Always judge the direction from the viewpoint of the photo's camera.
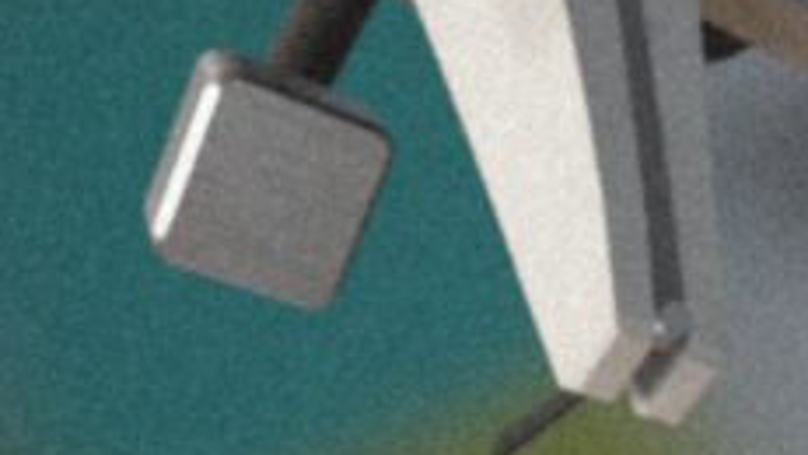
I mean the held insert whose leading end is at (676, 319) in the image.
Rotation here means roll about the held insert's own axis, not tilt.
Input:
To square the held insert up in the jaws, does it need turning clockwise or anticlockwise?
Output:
anticlockwise
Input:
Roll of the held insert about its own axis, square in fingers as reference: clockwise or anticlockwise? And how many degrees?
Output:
clockwise, 27 degrees
